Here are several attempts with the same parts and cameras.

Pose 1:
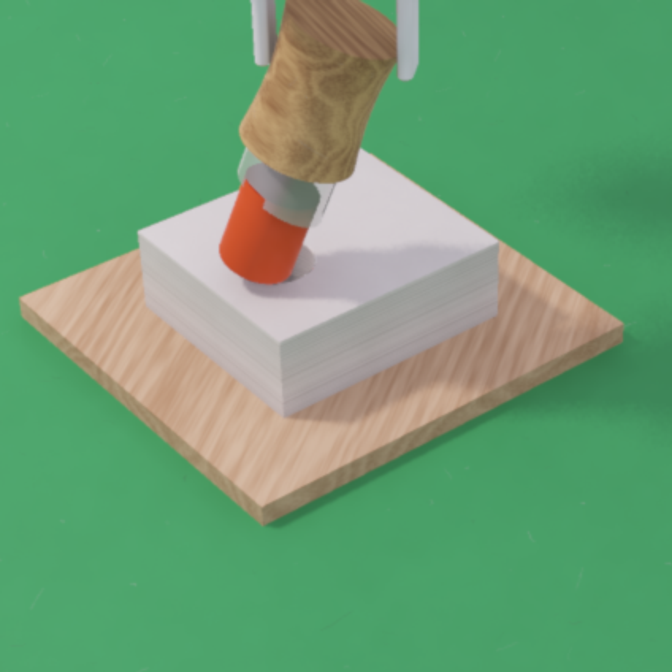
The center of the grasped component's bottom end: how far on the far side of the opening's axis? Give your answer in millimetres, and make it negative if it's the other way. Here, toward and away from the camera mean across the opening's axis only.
-8.0
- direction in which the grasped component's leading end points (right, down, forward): [-0.39, 0.73, 0.56]

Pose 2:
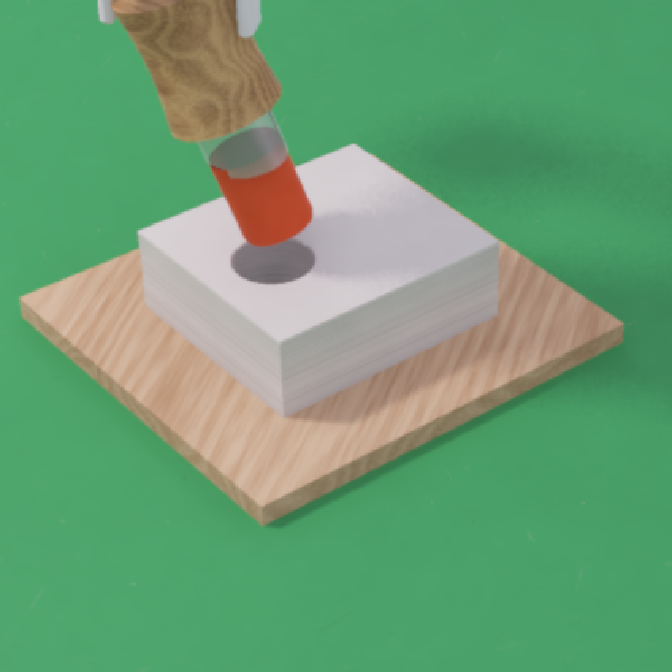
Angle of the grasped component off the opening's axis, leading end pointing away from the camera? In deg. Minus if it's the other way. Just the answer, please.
-5
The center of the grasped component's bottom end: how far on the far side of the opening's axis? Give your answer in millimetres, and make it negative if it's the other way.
7.4
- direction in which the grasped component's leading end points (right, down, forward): [0.30, 0.75, 0.59]

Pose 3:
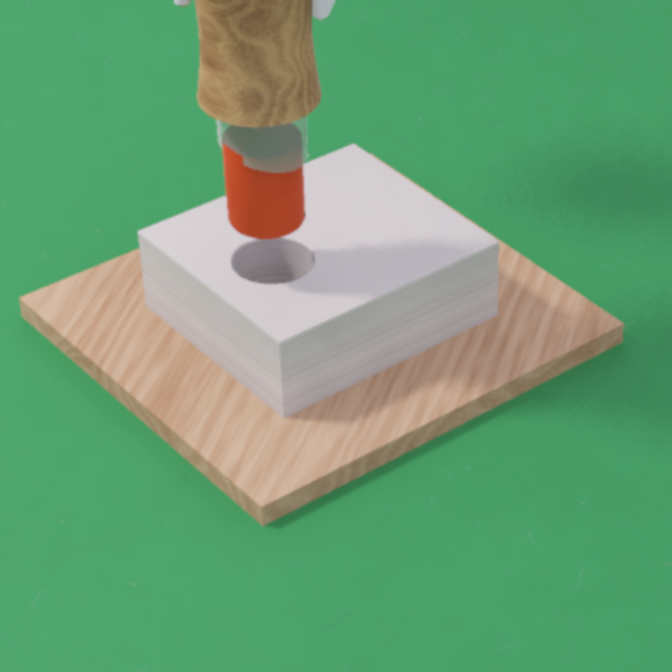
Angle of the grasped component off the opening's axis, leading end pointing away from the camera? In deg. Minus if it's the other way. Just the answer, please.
0
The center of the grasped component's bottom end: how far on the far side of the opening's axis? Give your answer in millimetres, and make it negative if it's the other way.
-5.2
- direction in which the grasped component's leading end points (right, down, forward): [-0.04, 0.76, 0.64]

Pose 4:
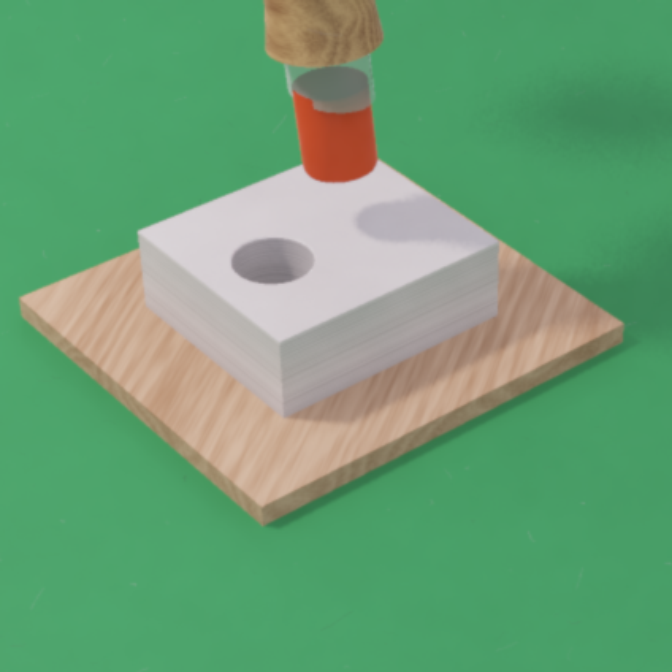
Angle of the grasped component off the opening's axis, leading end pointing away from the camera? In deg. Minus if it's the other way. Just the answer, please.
-4
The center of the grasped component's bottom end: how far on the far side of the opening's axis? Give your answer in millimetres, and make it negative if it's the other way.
20.2
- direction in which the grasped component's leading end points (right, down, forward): [0.05, 0.80, 0.60]

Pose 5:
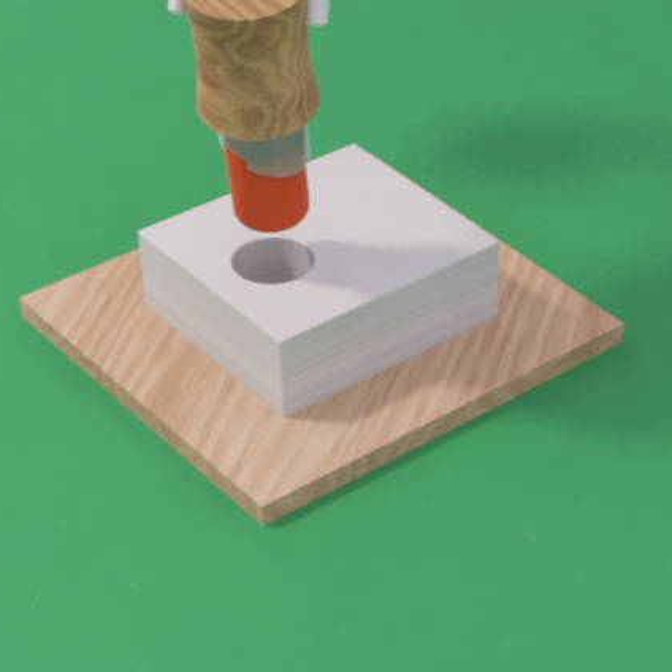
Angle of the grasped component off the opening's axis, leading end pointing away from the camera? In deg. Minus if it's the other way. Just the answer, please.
10
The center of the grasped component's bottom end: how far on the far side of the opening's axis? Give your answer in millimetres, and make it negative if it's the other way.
0.3
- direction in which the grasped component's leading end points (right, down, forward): [-0.02, 0.64, 0.77]

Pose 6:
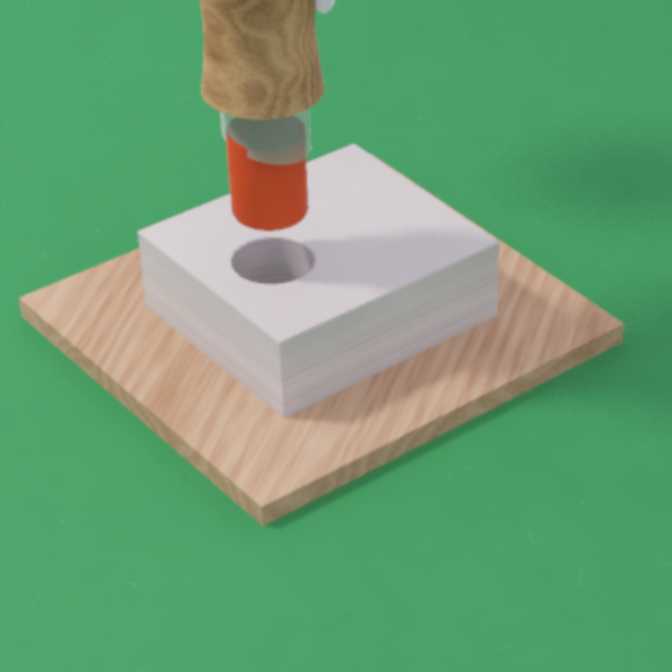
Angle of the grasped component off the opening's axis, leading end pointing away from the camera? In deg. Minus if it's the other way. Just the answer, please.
0
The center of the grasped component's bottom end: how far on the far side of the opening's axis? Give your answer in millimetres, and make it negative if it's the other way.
0.0
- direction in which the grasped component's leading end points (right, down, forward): [-0.04, 0.76, 0.64]

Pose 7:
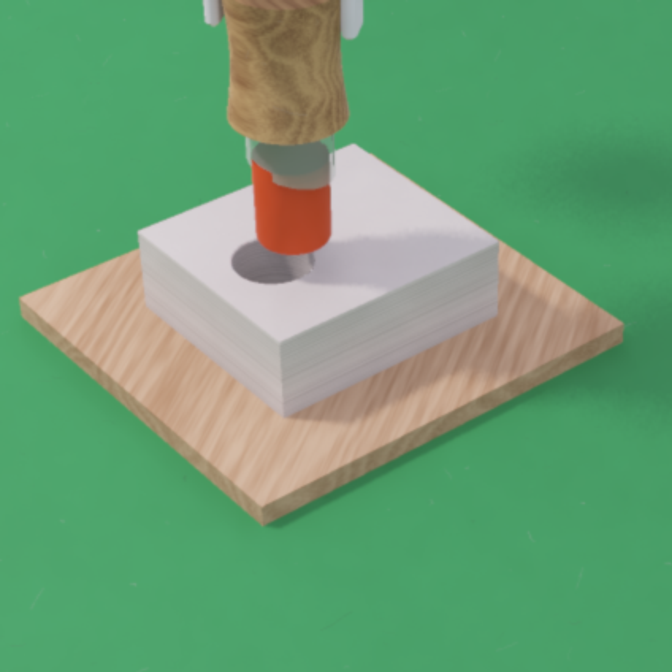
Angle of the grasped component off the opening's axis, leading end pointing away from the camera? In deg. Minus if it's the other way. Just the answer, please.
0
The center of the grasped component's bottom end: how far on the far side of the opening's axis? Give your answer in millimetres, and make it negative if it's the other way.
-1.5
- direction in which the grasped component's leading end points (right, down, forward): [-0.04, 0.77, 0.64]
